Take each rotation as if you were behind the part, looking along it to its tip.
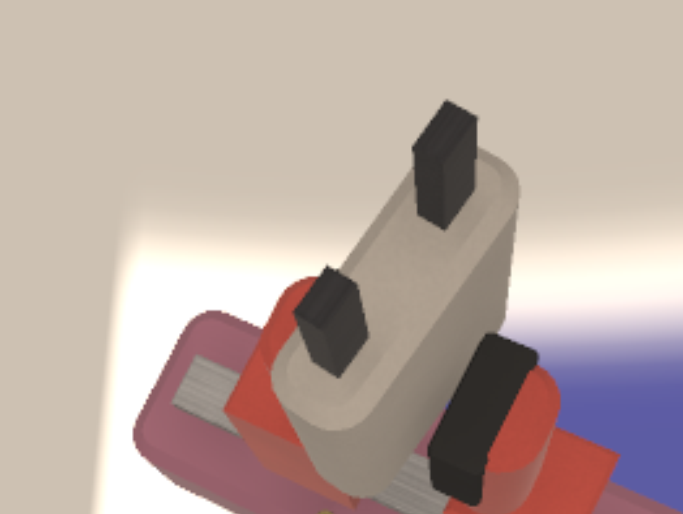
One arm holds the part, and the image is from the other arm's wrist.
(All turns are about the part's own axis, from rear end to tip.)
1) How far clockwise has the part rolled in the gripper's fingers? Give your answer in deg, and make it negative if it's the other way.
-9
